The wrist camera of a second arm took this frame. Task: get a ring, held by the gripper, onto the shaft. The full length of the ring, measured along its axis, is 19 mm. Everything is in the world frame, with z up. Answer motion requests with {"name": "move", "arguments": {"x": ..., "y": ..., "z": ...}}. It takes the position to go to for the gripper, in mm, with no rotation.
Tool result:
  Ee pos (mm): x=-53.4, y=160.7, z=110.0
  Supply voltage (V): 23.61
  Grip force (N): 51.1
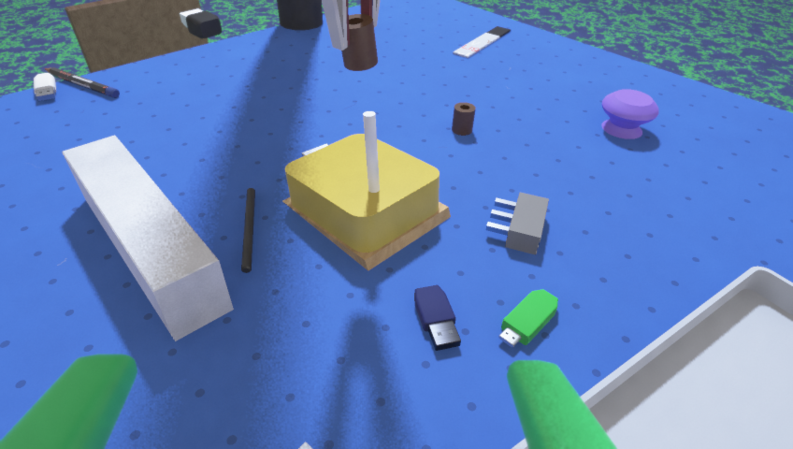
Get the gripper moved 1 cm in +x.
{"name": "move", "arguments": {"x": -43.4, "y": 160.7, "z": 110.0}}
